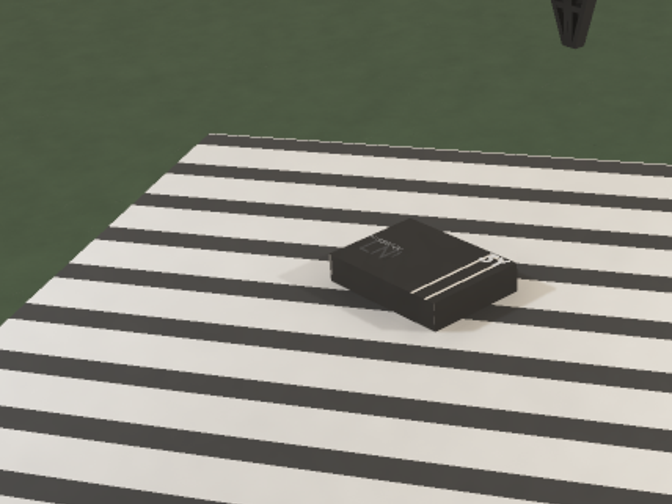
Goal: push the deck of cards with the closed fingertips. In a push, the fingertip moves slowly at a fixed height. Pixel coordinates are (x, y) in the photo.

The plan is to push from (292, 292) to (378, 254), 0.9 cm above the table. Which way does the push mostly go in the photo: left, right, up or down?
right

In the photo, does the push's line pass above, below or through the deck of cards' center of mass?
Above it

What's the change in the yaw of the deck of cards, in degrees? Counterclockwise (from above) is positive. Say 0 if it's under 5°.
-27
